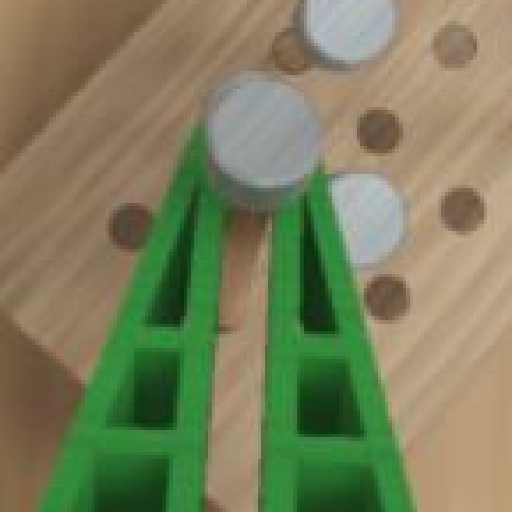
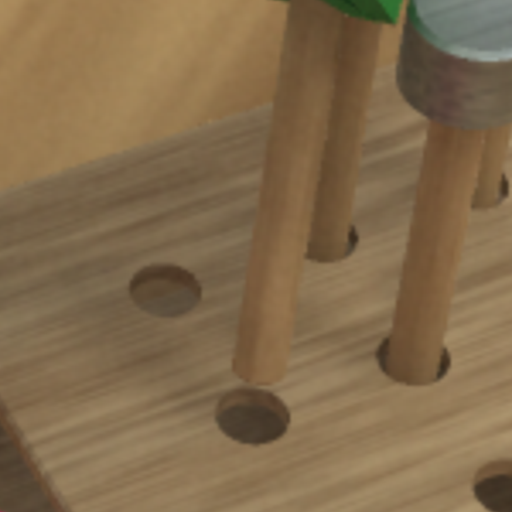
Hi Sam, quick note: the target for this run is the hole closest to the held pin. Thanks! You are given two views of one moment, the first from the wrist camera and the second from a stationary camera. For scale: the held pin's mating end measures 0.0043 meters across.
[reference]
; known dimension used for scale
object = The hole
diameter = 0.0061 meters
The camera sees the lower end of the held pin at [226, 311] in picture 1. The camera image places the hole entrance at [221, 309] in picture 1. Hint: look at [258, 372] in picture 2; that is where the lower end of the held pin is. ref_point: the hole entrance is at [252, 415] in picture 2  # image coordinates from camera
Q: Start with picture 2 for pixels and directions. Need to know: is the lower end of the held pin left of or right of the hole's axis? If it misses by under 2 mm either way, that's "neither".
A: neither
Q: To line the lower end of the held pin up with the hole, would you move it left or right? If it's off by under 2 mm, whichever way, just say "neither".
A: neither
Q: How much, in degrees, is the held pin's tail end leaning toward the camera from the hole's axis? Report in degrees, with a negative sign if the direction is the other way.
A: -19
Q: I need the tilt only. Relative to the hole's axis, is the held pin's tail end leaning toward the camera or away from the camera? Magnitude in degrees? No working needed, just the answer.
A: 19° away
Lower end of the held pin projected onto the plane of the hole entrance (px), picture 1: [221, 308]
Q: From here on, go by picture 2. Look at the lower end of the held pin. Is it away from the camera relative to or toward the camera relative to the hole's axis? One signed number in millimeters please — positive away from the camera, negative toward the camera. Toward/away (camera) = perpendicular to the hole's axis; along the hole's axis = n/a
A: 0.0
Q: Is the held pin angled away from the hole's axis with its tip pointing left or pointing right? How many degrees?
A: 1° left
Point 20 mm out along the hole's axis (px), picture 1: [241, 318]
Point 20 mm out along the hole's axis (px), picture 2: [275, 244]
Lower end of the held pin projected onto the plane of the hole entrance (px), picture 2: [252, 415]
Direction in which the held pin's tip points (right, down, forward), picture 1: [-0.15, 0.42, 0.89]
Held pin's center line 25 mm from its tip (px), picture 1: [239, 248]
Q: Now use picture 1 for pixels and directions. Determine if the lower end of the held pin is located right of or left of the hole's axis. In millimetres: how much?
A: 0.0 mm
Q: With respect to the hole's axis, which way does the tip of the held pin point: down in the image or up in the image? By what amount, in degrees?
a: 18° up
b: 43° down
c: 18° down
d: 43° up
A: c
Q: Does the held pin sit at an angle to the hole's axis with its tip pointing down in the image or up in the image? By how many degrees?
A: 18° down
